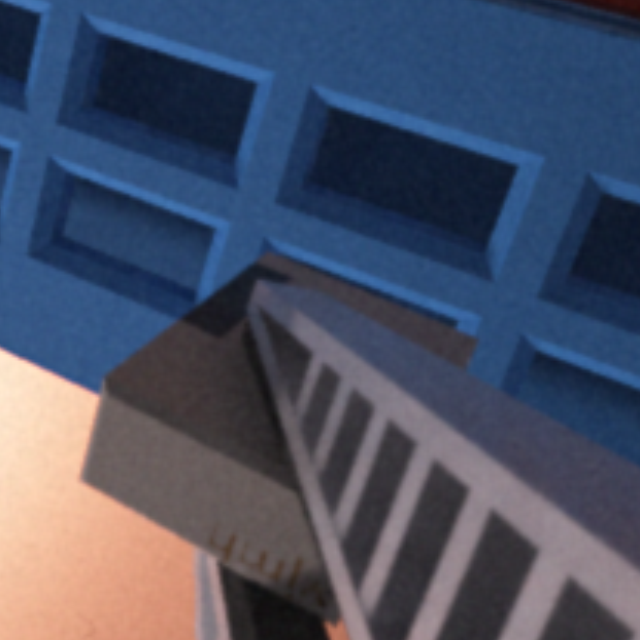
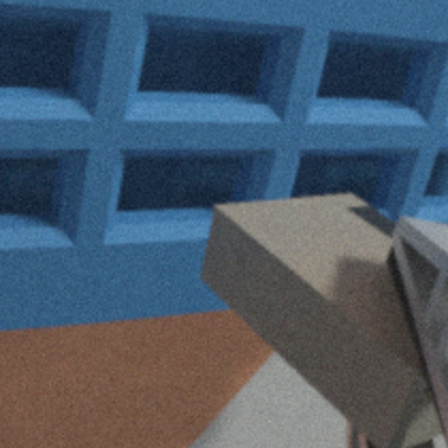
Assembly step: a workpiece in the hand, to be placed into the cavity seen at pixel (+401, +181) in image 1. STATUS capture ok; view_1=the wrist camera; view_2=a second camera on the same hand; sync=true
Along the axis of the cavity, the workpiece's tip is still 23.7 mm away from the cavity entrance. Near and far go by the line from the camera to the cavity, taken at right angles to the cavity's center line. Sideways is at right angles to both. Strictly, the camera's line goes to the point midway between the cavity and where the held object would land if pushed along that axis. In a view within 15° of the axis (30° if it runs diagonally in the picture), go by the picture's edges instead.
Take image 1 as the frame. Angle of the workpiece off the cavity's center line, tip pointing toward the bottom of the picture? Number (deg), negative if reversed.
-1
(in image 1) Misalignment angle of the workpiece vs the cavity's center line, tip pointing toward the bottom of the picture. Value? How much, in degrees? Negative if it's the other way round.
-1
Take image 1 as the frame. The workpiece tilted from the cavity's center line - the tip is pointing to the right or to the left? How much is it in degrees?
right, 4°
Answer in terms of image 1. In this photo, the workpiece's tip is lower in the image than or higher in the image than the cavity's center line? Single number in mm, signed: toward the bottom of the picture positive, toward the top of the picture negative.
8.2
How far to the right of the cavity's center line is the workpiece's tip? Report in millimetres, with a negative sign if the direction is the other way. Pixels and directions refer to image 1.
0.9
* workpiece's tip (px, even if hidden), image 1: (356, 333)
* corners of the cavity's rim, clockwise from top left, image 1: (322, 106), (517, 169), (482, 259), (295, 193)
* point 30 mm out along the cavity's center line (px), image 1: (335, 262)
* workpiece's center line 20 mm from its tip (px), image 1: (275, 427)
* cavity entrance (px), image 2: (191, 196)
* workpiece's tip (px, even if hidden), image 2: (274, 231)
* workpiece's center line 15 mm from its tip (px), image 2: (361, 300)
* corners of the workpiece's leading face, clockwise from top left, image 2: (215, 208), (340, 197), (326, 251), (203, 267)
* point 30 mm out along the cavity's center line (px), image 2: (308, 318)
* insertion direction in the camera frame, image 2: [-0.47, -0.39, 0.80]
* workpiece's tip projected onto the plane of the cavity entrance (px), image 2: (184, 144)
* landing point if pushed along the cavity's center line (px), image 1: (403, 257)
